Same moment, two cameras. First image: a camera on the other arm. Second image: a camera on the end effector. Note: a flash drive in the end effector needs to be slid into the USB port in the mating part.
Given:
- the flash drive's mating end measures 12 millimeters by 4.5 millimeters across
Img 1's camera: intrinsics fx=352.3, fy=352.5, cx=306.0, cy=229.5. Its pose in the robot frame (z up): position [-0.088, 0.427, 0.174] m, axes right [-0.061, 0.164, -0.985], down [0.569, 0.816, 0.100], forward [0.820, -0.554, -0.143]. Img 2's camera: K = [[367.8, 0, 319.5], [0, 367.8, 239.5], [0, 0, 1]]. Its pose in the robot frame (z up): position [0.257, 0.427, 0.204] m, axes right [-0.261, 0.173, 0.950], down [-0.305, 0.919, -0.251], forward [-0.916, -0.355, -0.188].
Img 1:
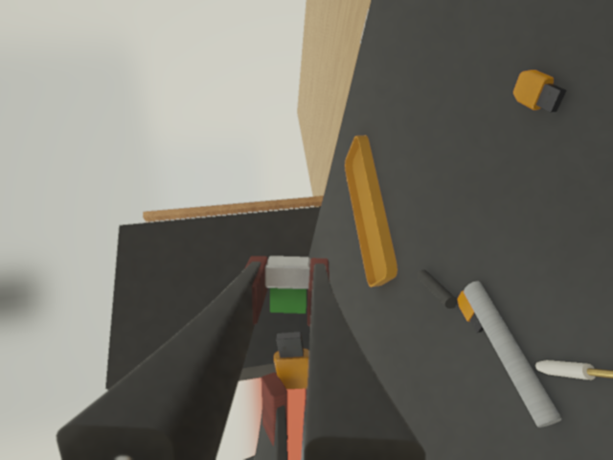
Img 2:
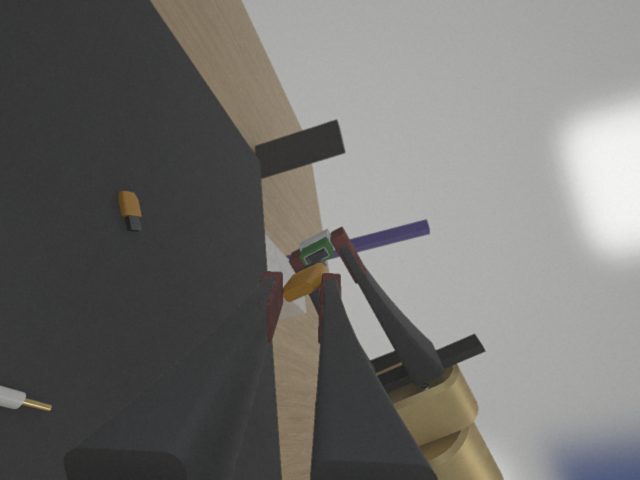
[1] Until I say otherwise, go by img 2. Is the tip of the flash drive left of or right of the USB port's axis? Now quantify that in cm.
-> 0.02 cm left
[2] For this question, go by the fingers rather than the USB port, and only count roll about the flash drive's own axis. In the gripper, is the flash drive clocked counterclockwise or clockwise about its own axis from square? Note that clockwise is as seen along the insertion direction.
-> Counterclockwise
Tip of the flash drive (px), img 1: (288, 335)
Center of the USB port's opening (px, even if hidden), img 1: (288, 307)
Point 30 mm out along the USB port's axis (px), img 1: (288, 360)
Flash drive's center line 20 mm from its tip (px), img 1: (294, 366)
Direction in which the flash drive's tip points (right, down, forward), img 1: [-0.12, -0.91, -0.39]
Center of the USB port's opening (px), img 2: (316, 256)
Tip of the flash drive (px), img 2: (314, 266)
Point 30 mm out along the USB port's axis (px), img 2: (313, 278)
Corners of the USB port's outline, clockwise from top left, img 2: (304, 258), (324, 247), (328, 255), (308, 265)
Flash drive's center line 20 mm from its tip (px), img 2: (305, 280)
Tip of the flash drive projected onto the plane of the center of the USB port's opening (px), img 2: (316, 255)
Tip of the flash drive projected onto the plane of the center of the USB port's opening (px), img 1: (288, 307)
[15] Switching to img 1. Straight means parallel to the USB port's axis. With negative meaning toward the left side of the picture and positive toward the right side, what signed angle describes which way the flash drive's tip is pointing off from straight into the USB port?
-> -8°
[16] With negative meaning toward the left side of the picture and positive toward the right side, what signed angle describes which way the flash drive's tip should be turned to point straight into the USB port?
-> +8°
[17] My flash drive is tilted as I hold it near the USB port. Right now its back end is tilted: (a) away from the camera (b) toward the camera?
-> a
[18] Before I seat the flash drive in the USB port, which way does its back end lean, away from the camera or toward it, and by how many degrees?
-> Away from the camera, by 5 degrees.
